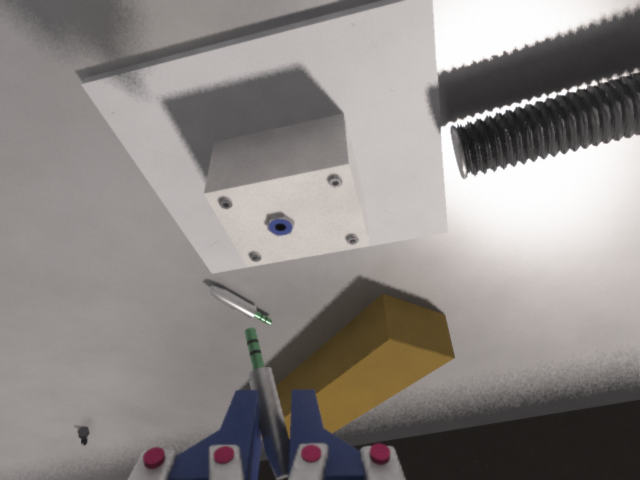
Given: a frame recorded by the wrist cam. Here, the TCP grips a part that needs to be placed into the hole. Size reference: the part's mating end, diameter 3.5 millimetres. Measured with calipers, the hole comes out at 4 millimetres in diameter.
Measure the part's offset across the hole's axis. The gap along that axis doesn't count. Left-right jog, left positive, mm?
-7.8 mm
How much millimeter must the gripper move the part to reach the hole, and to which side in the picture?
7.8 mm to the right
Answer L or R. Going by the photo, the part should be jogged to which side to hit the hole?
R
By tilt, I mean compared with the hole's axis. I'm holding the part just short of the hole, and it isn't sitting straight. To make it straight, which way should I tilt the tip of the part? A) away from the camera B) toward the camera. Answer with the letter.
A
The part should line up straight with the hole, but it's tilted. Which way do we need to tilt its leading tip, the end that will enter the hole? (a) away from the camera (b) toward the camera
a
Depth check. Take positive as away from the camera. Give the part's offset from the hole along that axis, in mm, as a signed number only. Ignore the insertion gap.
+8.2
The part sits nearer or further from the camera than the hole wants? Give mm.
Further, 8.2 mm.
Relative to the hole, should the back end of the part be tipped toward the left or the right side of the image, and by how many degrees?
Toward the left side, 16 degrees
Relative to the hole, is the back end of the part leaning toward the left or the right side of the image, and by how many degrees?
Toward the right side, 16 degrees
